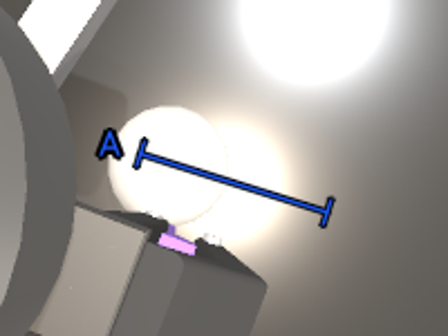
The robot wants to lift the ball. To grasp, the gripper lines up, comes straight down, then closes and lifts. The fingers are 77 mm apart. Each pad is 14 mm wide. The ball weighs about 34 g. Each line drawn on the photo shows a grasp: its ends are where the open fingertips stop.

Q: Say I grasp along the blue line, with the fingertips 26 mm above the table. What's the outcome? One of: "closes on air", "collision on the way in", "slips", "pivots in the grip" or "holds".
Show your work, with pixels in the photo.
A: Open fingertips: (140, 153) and (327, 212)
Way in: a finger hits the ball at (131, 158).
Answer: collision on the way in
